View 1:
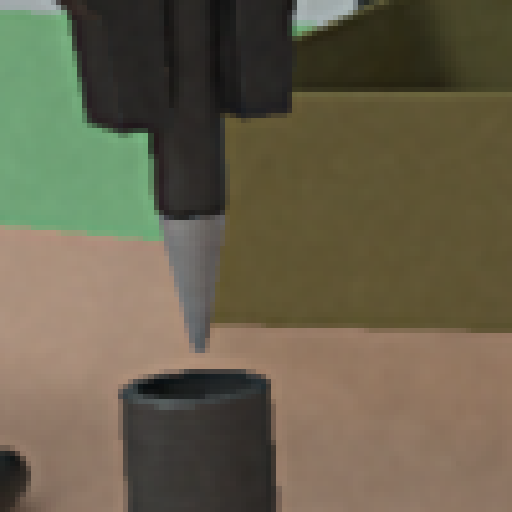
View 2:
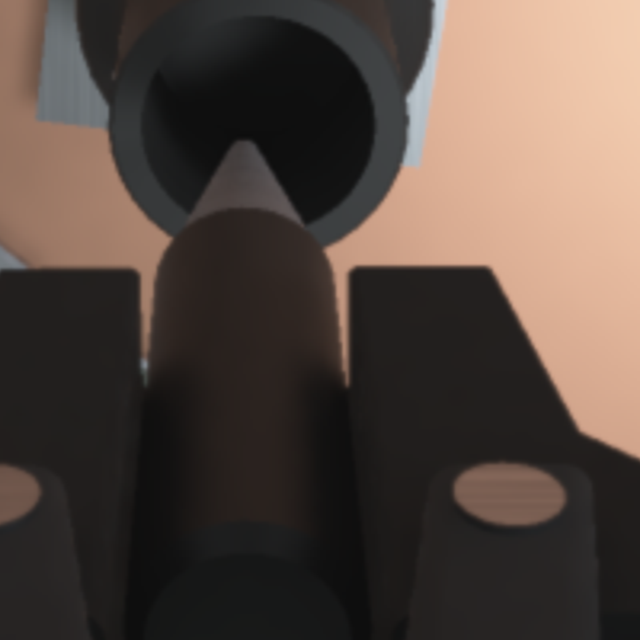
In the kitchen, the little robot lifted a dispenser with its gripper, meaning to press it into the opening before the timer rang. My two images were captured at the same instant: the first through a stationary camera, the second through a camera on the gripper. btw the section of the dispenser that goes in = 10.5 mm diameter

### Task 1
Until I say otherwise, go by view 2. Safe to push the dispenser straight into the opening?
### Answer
Yes. It's lined up and straight, so guide it straight in.
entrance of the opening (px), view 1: x=195, y=385
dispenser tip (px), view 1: x=199, y=351
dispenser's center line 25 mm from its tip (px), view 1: x=190, y=189
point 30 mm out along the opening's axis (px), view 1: x=183, y=190
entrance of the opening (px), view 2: x=258, y=127
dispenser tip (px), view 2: x=243, y=153
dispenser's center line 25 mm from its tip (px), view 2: x=244, y=310
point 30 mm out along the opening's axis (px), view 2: x=263, y=309
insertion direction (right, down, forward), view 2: [0.02, -0.25, 0.97]
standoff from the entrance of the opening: 0.005 m
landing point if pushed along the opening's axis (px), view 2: x=243, y=128
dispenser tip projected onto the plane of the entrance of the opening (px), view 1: x=201, y=383
